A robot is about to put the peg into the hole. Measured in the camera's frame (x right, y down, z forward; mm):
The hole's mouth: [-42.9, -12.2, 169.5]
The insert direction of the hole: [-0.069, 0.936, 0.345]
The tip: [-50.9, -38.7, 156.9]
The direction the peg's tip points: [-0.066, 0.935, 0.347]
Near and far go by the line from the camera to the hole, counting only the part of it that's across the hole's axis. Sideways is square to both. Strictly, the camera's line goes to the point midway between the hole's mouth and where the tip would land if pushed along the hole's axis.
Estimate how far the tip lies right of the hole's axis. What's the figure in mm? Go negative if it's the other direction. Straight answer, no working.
-10.3
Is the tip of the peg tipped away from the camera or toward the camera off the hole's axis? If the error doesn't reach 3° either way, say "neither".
neither
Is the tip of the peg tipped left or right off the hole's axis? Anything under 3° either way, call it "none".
none
